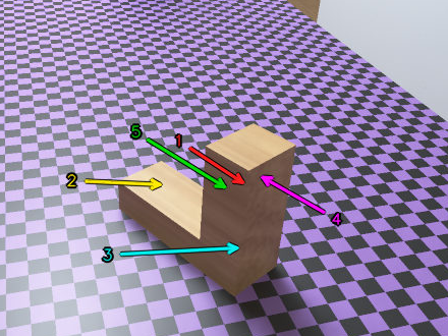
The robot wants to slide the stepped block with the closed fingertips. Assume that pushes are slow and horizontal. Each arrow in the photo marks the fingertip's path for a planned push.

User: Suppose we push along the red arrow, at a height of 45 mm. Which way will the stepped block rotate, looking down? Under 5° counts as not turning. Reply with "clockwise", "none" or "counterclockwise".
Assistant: none
